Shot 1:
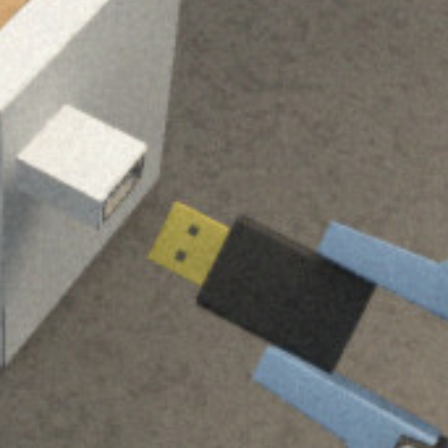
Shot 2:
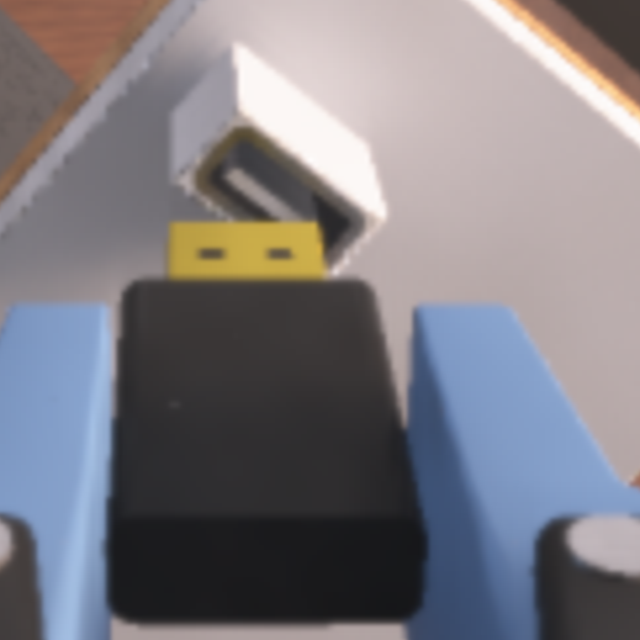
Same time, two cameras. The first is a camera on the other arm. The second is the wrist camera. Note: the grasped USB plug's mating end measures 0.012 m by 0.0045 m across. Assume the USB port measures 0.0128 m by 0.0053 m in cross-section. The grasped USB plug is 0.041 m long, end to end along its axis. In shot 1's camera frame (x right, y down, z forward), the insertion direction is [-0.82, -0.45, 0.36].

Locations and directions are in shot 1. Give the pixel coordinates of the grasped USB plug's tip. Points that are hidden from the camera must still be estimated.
(162, 230)
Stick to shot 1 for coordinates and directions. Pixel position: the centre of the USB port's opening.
(123, 188)
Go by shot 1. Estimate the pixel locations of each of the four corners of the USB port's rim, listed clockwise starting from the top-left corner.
(141, 158), (139, 176), (104, 218), (106, 201)
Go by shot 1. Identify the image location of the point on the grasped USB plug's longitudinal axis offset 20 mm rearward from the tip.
(256, 278)
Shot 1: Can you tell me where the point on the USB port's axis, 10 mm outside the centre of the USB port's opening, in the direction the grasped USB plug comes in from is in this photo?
(168, 211)
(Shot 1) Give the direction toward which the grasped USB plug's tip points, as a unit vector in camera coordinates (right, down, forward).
[-0.85, -0.45, 0.29]
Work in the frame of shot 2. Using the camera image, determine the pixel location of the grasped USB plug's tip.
(242, 245)
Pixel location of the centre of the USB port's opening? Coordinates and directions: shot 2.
(279, 201)
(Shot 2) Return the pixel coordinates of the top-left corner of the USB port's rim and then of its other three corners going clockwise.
(242, 135), (355, 222), (315, 265), (203, 179)
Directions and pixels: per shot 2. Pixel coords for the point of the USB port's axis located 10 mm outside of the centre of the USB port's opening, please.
(285, 247)
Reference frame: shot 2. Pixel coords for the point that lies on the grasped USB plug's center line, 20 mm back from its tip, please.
(252, 380)
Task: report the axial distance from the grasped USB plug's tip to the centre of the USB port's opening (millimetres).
10.8
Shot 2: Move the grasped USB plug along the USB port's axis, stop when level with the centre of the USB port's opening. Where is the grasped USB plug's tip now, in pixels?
(239, 196)
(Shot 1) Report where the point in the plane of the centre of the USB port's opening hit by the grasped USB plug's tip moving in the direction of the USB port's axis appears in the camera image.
(114, 204)
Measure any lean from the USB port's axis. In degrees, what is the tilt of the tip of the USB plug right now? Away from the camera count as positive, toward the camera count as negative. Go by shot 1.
-4.5°
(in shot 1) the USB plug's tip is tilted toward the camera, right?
yes
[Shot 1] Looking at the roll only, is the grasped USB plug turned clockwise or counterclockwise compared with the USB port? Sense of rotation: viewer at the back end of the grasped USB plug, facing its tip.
counterclockwise
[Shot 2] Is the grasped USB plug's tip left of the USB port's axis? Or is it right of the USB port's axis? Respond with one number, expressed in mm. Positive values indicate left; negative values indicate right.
3.5
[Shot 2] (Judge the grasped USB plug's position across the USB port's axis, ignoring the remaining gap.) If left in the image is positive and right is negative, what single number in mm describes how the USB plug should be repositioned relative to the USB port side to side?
-3.5 mm
